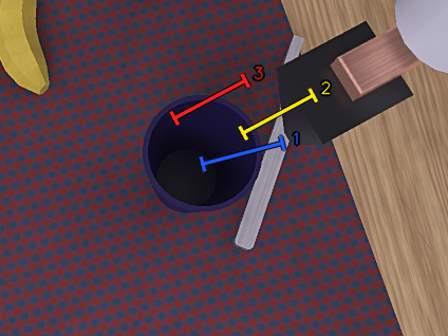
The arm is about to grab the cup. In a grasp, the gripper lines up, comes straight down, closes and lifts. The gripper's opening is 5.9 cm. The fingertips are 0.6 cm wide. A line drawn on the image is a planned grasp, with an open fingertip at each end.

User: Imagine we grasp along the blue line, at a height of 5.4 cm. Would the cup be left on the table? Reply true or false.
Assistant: false
